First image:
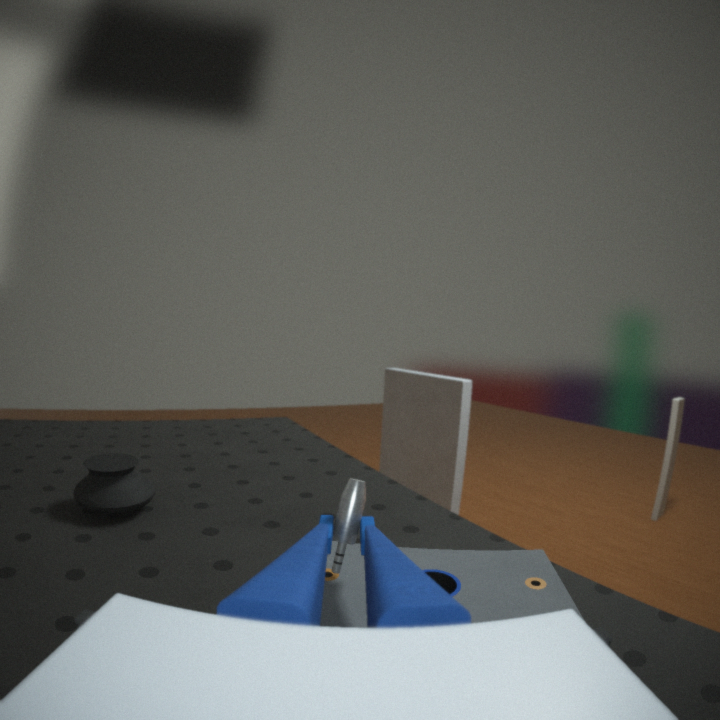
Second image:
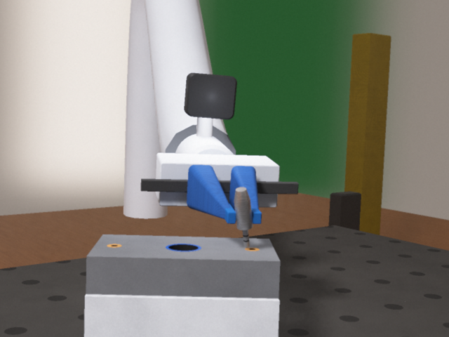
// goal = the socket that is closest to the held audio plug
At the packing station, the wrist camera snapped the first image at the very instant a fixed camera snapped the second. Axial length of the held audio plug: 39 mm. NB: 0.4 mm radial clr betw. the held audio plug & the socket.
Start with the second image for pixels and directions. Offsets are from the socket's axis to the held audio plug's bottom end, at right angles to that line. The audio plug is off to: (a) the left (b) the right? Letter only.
a

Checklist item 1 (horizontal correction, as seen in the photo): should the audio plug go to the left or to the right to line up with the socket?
Right

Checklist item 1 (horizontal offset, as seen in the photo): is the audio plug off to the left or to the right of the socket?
Left

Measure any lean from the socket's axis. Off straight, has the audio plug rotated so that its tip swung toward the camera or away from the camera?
Away from the camera

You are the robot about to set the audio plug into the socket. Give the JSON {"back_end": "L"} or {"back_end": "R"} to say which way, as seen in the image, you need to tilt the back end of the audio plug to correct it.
{"back_end": "R"}

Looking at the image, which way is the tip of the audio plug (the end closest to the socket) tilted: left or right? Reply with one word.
right
